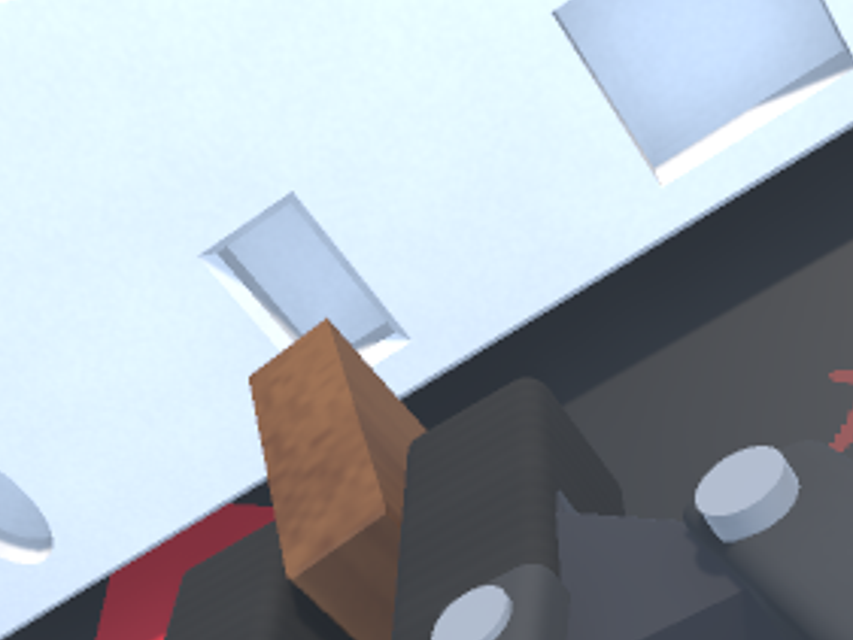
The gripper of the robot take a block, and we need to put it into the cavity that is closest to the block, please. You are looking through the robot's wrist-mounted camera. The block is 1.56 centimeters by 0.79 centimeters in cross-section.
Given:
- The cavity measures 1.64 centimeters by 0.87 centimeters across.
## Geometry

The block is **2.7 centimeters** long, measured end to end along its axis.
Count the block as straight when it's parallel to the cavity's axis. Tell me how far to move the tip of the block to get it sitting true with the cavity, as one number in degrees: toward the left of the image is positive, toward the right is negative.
-9.8°

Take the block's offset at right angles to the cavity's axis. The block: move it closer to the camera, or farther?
Farther

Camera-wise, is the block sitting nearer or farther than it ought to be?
nearer

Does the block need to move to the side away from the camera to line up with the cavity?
Yes

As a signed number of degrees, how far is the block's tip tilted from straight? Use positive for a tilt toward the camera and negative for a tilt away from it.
-2.9°

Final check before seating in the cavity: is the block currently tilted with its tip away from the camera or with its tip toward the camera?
It is tilted with its tip 2.9° away from the camera.

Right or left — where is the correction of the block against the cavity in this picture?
Left

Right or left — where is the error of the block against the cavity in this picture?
Right

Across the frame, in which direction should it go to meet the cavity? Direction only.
left
